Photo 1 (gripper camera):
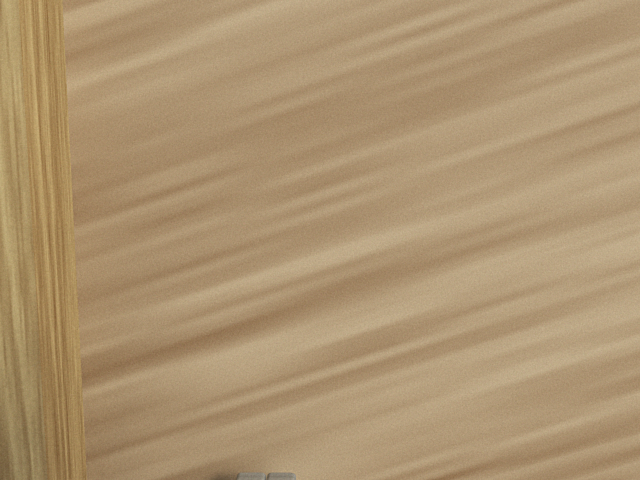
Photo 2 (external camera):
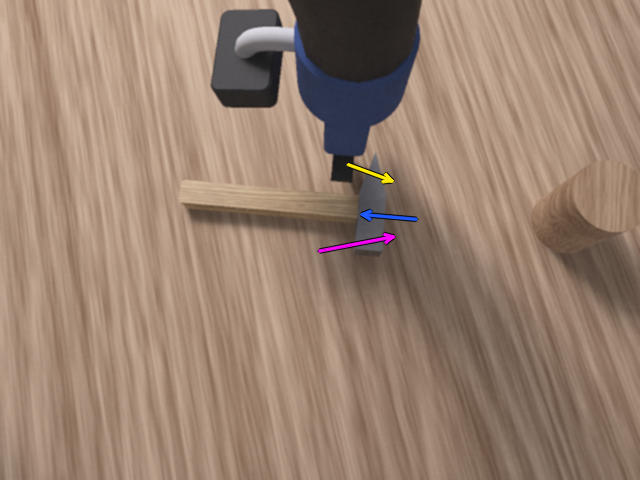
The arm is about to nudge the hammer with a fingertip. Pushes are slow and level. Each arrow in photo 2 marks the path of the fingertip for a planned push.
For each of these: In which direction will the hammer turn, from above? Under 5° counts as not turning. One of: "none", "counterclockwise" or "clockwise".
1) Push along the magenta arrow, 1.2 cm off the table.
counterclockwise
